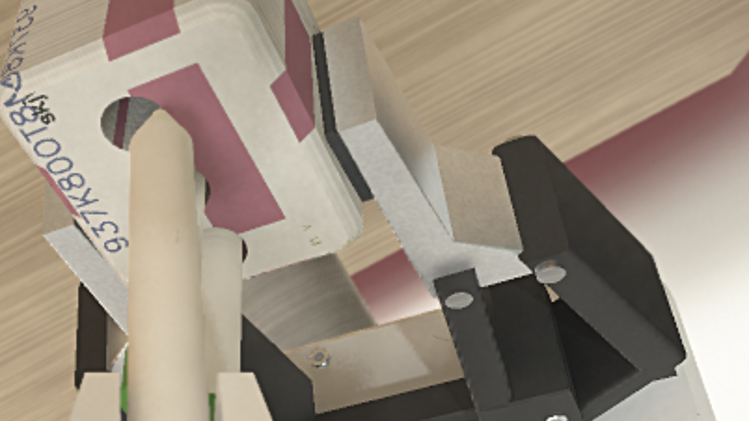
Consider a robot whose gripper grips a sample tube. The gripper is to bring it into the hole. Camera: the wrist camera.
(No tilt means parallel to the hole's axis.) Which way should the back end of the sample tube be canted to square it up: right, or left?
It should be canted left.
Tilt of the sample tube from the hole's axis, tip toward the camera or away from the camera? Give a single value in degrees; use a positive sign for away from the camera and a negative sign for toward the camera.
3
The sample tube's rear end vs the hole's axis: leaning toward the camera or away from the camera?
Toward
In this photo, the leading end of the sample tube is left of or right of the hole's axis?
Right
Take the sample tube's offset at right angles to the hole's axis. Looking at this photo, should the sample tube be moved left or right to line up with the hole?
It should be moved left.
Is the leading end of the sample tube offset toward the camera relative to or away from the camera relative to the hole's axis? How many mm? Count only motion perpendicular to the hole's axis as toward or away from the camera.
Toward, 5 mm
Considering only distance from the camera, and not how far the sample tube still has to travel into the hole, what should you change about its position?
Move it farther from the camera
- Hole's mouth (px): (135, 124)
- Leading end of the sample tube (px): (160, 115)
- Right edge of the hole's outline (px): (169, 129)
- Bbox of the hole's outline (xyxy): [100, 96, 169, 152]
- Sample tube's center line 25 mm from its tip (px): (163, 236)
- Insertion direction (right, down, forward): [0.08, -0.71, 0.70]
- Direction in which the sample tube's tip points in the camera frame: [0.00, -0.67, 0.74]
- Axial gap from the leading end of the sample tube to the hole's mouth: 4 mm
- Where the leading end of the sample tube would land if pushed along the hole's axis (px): (162, 99)
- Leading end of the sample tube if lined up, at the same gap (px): (133, 141)
